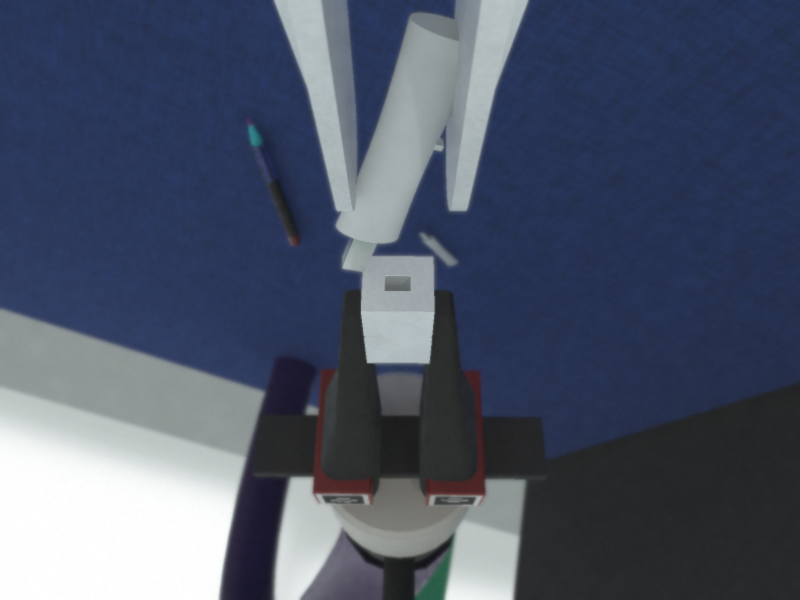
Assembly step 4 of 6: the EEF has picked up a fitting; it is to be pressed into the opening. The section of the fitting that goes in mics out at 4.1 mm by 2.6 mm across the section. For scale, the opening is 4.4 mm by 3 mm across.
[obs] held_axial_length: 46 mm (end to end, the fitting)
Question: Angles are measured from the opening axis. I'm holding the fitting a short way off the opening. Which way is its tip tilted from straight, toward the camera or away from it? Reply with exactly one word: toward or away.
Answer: toward
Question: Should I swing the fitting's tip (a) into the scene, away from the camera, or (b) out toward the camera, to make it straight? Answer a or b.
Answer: a
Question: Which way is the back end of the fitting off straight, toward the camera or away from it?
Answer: Away from the camera, by 8°.
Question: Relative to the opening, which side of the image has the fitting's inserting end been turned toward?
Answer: Left
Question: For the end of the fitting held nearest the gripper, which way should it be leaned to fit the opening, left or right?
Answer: left
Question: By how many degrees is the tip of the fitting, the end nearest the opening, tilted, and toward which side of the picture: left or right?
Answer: 19° to the left
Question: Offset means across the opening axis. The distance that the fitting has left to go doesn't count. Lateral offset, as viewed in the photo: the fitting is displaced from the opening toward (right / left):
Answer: Left
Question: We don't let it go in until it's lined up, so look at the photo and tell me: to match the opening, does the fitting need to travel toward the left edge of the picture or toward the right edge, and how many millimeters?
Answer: Toward the right edge, 8 mm
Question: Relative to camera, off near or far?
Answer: Far
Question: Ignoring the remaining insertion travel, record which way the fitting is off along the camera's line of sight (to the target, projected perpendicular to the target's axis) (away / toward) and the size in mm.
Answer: Away, 3 mm
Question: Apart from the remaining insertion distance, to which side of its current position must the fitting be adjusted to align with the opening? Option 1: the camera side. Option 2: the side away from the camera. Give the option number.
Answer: 1
